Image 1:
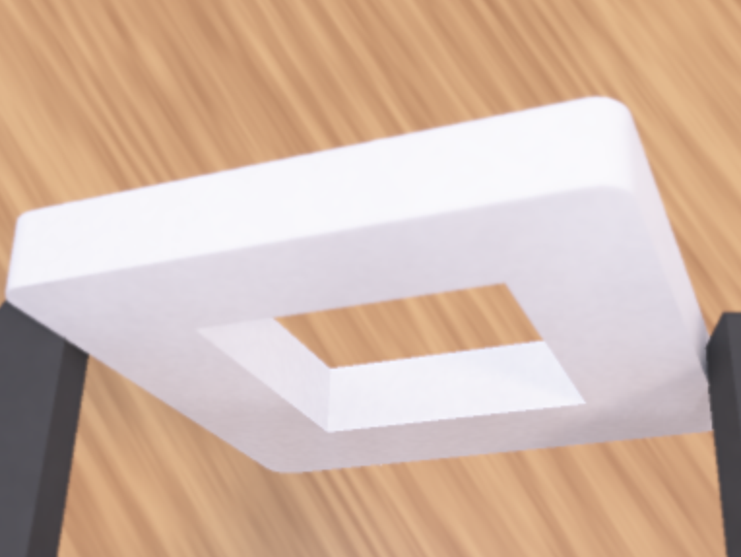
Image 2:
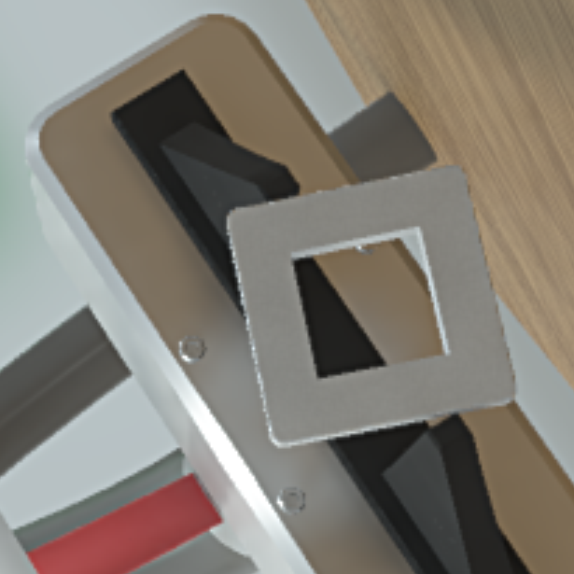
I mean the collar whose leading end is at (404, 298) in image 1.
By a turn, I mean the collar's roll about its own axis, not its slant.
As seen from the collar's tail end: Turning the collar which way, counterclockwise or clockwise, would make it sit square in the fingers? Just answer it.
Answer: clockwise

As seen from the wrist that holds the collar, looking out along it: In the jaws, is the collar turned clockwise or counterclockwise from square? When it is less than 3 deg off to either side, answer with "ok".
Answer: counterclockwise

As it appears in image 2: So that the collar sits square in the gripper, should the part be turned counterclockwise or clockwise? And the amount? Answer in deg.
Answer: counterclockwise, 21.8 deg

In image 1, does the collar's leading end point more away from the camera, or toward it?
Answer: away
